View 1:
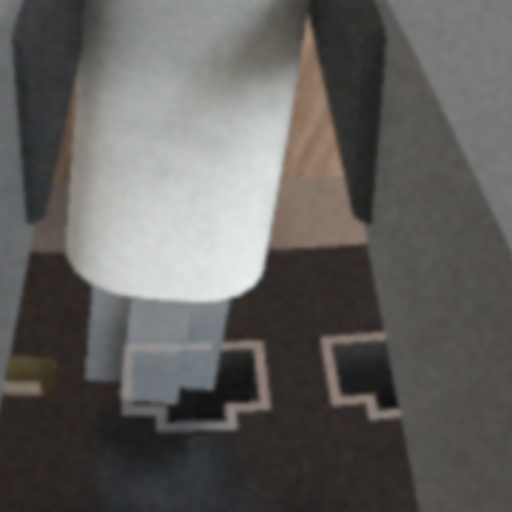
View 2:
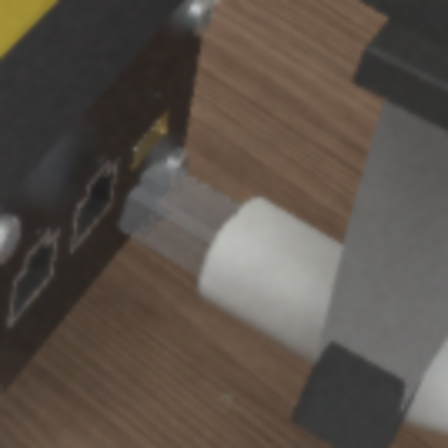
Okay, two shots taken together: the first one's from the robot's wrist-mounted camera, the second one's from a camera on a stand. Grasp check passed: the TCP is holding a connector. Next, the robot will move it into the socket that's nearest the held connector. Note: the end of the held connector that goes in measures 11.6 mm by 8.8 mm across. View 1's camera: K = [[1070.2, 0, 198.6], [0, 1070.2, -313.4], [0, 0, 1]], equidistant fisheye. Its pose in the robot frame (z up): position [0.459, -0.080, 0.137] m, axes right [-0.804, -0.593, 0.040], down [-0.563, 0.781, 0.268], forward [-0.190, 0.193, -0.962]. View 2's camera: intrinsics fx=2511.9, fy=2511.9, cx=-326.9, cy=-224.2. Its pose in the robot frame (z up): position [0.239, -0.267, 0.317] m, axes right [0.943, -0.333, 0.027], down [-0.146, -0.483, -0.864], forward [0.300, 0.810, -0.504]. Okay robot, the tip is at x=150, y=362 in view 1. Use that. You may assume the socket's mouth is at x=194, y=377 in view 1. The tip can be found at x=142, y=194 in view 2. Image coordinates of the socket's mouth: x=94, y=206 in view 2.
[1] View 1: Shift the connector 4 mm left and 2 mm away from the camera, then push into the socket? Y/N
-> No. That move goes the wrong way. Swing the connector's back end 6° left and 5° towards the camera, pivoting on its tip. Turn it 2° counterclockwise, as seen from its back end. Move the connector 4 mm right and 2 mm away from the camera. Then slide it straight in.
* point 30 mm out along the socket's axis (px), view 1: x=195, y=160
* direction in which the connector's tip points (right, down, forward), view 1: [-0.11, 0.98, 0.18]
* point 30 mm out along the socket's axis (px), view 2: x=279, y=285
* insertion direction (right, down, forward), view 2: [-0.82, -0.30, 0.48]
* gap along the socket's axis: 6 mm
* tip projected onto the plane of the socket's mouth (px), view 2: x=108, y=180
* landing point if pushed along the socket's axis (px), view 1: x=151, y=396
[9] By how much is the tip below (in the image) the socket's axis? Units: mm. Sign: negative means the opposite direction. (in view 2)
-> -5
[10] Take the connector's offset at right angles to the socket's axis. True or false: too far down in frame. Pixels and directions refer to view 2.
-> False
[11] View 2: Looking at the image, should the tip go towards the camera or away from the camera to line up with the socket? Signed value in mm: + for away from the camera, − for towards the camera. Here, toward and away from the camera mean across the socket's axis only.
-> -2
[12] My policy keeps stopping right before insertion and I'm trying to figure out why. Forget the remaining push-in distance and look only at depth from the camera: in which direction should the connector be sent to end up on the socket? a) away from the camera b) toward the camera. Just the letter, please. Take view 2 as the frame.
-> b
